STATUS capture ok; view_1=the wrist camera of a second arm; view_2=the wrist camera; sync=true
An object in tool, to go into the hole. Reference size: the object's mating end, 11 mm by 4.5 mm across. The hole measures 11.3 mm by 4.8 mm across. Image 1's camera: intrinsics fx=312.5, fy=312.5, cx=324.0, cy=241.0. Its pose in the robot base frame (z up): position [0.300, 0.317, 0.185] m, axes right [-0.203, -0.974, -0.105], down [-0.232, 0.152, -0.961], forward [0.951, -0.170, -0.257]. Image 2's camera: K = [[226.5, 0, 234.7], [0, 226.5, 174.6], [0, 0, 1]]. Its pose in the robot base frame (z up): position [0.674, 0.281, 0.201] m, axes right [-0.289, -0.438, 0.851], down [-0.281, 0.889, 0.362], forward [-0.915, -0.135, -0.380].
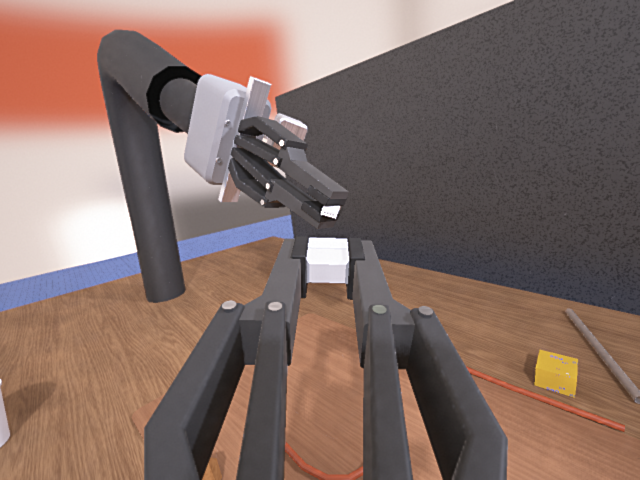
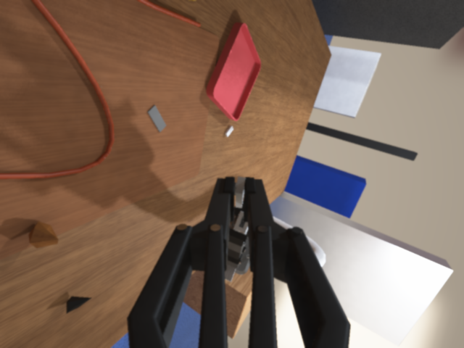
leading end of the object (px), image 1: [329, 213]
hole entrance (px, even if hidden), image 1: [327, 249]
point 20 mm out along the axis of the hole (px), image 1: [328, 233]
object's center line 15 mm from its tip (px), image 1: [331, 207]
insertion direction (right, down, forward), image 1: [-0.02, 0.44, -0.90]
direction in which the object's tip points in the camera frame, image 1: [-0.15, 0.39, -0.91]
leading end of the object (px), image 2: [239, 200]
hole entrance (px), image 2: [242, 221]
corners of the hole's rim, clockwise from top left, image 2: [242, 215], [247, 217], [243, 228], [238, 226]
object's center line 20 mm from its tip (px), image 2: [240, 188]
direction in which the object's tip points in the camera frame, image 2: [0.00, 0.53, 0.85]
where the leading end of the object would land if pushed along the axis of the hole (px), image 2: [239, 220]
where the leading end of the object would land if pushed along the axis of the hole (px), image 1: [328, 255]

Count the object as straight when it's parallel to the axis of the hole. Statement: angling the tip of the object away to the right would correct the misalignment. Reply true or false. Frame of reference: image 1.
true

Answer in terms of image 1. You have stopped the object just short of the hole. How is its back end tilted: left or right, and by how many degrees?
Right, 7°

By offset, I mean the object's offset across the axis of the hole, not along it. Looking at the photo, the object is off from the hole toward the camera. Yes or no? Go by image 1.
No

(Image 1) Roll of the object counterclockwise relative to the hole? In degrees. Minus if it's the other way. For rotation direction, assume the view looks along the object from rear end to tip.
13

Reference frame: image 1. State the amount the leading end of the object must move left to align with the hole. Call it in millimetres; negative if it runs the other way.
0.4

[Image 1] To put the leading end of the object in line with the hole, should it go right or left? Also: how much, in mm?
left, 0.4 mm

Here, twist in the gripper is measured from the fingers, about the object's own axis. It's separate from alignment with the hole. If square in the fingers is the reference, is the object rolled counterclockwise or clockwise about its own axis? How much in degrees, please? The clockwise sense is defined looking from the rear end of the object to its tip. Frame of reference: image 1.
clockwise, 7°
